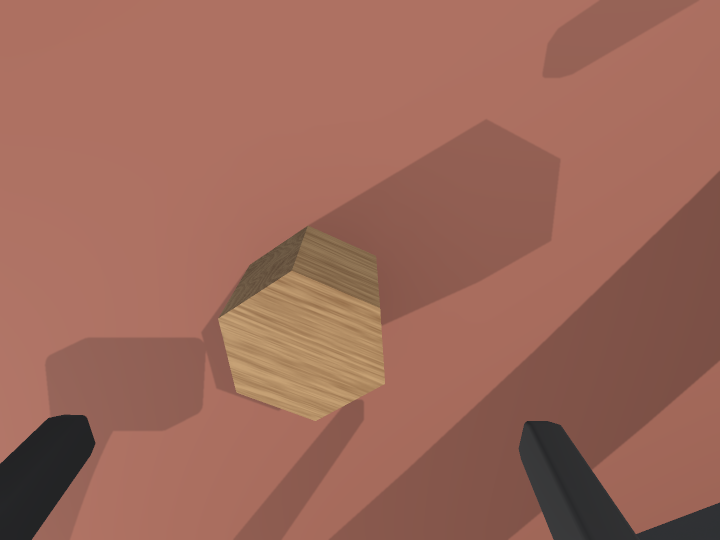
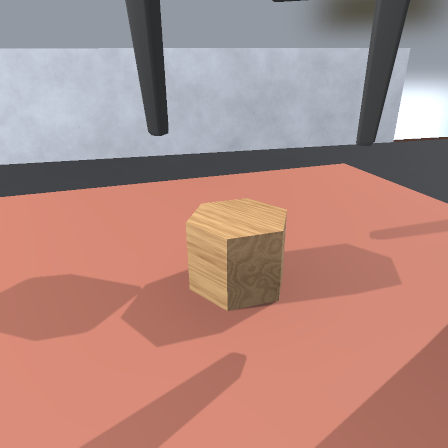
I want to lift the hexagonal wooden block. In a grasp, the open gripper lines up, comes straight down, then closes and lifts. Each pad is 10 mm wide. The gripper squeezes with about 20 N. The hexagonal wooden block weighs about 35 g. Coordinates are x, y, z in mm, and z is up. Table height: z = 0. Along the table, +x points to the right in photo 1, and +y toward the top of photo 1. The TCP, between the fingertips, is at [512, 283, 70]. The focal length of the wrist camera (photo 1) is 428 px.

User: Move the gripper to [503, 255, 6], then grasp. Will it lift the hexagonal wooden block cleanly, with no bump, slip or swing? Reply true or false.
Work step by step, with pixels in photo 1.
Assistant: Open fingertips: [190, 354] and [425, 357]
Their height above the table: 6 mm
Way in: clear.
The fingers overlap it by 30 mm from their tips.
They meet a corner or a slope.
That's too steep for friction to hold.
Answer: false

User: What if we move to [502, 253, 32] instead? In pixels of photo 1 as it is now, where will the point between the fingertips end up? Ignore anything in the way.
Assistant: [294, 412]

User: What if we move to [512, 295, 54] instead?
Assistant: [312, 337]

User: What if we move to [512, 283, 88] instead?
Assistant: [293, 517]

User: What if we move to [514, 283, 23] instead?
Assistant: [331, 313]

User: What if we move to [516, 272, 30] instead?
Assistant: [337, 356]

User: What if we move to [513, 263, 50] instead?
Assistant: [325, 432]
